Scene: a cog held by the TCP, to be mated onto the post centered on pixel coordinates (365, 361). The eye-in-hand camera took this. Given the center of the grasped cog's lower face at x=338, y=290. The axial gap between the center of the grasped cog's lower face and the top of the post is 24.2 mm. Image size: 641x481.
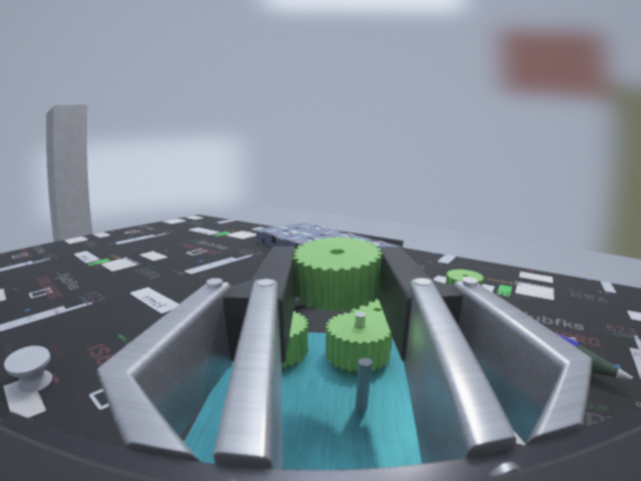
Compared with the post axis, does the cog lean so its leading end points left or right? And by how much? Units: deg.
2° right

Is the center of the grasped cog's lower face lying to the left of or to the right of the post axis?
left

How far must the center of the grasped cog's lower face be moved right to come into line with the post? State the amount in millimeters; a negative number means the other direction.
+12.7

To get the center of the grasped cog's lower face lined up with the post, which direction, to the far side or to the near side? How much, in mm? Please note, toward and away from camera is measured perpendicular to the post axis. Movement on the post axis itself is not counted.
16.1 mm to the near side

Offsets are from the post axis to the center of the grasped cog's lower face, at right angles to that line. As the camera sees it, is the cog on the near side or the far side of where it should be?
the far side

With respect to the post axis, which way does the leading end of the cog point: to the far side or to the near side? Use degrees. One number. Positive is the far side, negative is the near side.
+7

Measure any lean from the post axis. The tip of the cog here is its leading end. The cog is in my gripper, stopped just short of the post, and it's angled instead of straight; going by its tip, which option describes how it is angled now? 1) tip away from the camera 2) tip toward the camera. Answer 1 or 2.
1

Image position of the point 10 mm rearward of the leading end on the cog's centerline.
x=337, y=268

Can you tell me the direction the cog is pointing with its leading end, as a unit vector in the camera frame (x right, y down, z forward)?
[0.04, 0.94, 0.34]

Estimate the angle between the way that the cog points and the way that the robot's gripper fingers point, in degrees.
85

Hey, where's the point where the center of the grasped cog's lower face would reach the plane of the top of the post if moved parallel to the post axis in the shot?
x=336, y=340
